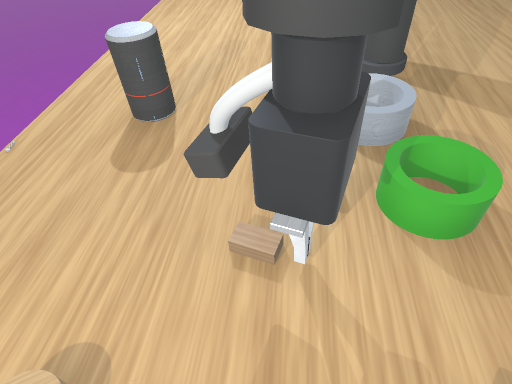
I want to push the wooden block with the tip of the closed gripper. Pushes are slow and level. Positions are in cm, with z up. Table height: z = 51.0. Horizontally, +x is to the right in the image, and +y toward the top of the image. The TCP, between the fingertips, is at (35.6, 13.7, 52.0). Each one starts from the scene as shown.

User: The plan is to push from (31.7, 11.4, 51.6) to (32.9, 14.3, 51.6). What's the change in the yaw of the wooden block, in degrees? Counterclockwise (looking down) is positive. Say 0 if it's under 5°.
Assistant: 31

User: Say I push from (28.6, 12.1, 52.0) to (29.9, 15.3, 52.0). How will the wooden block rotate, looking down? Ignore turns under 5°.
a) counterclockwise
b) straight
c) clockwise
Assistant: c

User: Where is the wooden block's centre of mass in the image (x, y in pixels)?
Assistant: (256, 242)
